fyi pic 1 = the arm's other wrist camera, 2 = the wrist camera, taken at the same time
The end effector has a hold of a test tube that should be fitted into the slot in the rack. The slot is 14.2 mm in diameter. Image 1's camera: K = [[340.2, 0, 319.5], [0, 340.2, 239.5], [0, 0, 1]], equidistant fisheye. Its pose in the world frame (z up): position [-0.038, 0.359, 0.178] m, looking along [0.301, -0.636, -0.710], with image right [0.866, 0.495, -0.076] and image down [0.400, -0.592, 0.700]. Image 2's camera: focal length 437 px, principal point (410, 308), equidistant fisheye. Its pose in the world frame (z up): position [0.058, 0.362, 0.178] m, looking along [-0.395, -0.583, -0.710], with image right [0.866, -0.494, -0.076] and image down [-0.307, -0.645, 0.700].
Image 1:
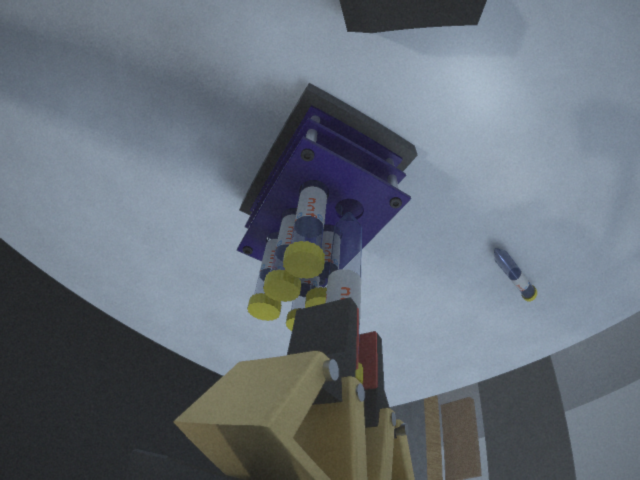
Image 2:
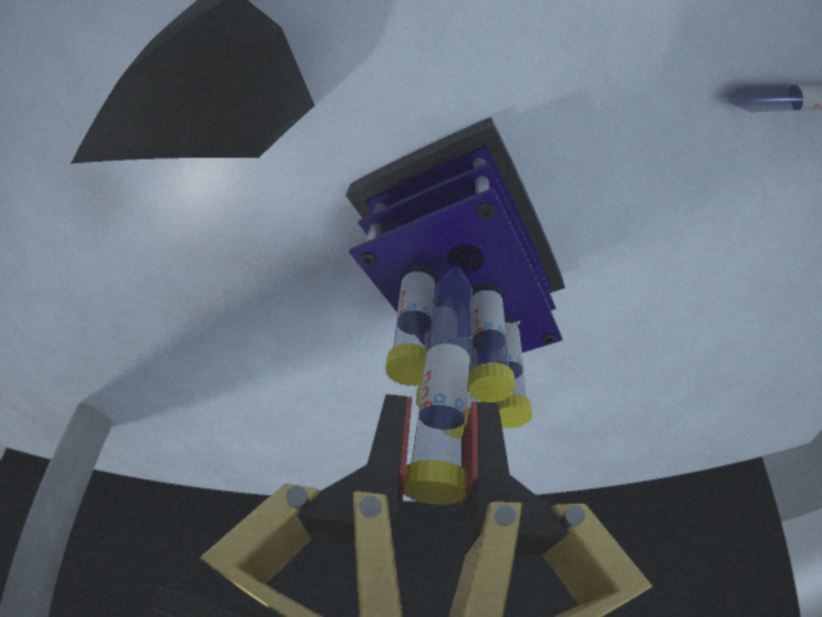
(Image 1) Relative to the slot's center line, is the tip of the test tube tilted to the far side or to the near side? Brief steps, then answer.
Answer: Tip at (348, 214)
30 mm back along its center line: (346, 261)
If it were straight, that would be at (347, 263)
The difference has a component of 2.5 px to the near side
At about 1.69 px/mm, that's 2.5 / 1.69 = 1.5 mm
Its tail end leans asin(1.5 / 30) = 3° that way, so its tip points to the far side
Answer: Far side

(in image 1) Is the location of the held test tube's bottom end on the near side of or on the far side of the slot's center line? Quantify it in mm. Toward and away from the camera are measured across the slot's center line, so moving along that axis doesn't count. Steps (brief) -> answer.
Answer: Image 1: tip at (348, 214), slot at (349, 210)
Image 2: tip at (455, 269), slot at (465, 259)
Let g be the gap along the axis, d the offset away from image 1's camera, and s the offset to the right in image 1
s ≈ -0.2 mm
In image 1 it looks 2.1 mm out along the axis: 0.63 g + 0.77 d = 2.1
In image 2 it looks -3.4 mm across the axis (right is positive): 0.83 d + 0.56 s = -3.4
Solving: g = 8.2 mm, d = -4.0 mm
Answer: 4.0 mm to the near side

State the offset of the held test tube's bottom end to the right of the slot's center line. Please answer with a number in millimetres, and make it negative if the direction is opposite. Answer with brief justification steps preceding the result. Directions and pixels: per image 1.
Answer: Tip at (348, 214), slot at (349, 210)
Gap along the axis ≈ 8.1 mm
Pushed straight in, it lands at (349, 203)
Its miss has a component of 0.3 px left
Scale that way ≈ 2.08 px/mm
Offset = 0.3 / 2.08 = 0.1 mm
Answer: -0.1

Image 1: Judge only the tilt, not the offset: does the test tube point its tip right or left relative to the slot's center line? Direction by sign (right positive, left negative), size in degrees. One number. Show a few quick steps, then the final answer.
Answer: Tip at (348, 214)
30 mm back along its center line: (346, 261)
If it were straight, that would be at (347, 263)
The difference has a component of 1.8 px left
At about 2.53 px/mm, that's 1.8 / 2.53 = 0.7 mm
Its tail end leans asin(0.7 / 30) = 1° that way, so its tip points right
Answer: 1

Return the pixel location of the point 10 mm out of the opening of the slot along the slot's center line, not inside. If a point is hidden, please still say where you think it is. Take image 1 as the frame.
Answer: (349, 223)

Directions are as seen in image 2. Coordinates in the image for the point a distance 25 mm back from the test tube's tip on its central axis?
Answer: (451, 320)

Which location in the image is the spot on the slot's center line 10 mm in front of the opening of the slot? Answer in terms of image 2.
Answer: (465, 277)

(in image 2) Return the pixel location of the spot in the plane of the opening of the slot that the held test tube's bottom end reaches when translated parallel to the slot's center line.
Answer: (455, 255)
